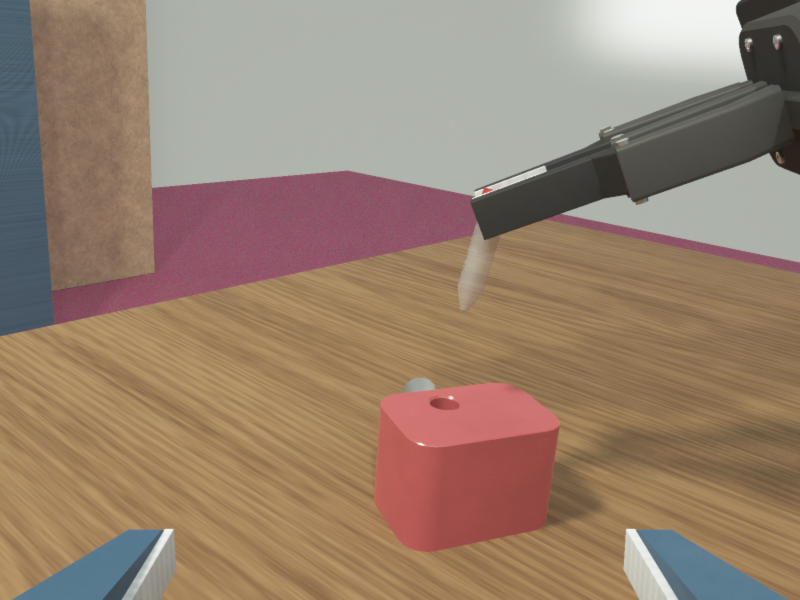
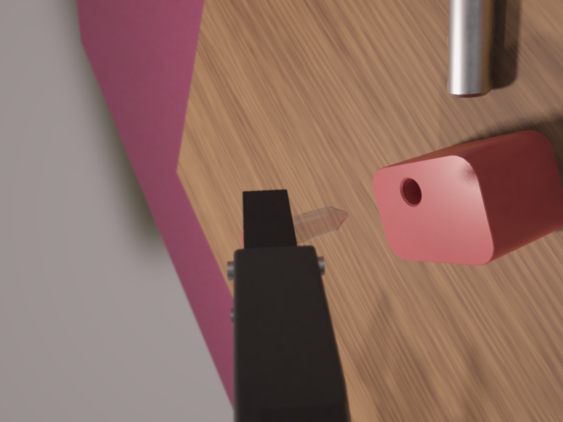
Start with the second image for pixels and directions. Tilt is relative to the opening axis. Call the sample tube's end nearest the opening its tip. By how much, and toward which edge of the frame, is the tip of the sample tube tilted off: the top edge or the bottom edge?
1.7° toward the bottom edge

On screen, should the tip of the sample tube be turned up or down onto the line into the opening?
up

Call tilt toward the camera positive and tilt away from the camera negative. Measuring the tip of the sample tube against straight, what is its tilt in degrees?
-15.8°

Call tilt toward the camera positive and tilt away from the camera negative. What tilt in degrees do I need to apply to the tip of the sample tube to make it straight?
+15.8°

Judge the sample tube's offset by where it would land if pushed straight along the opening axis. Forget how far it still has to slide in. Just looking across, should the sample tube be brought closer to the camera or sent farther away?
farther away
